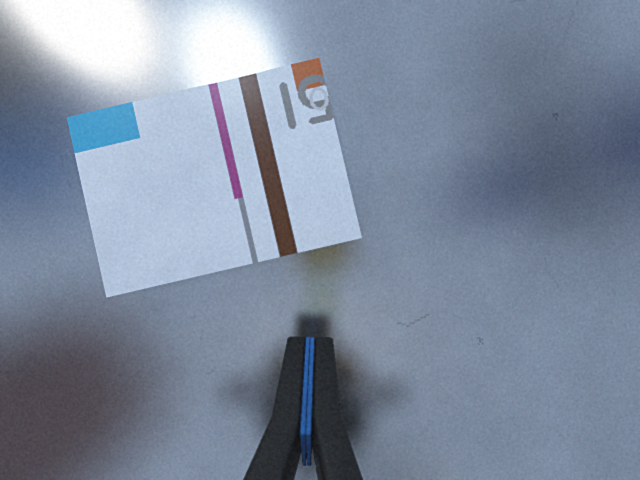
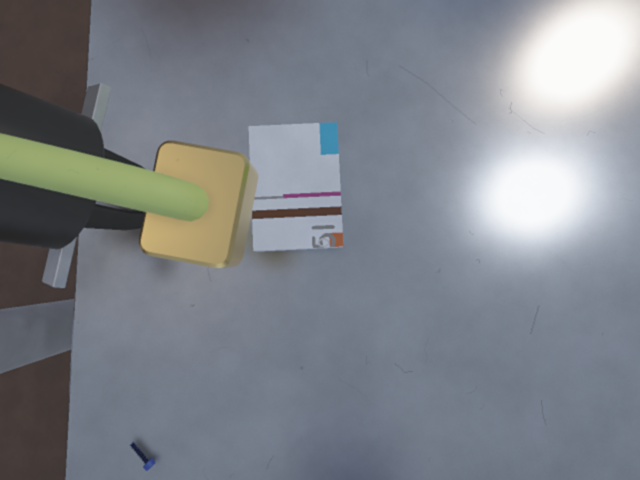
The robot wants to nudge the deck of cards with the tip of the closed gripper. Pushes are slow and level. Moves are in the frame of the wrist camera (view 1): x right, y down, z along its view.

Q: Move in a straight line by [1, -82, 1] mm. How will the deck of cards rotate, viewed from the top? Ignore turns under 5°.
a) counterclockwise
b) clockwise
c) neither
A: a
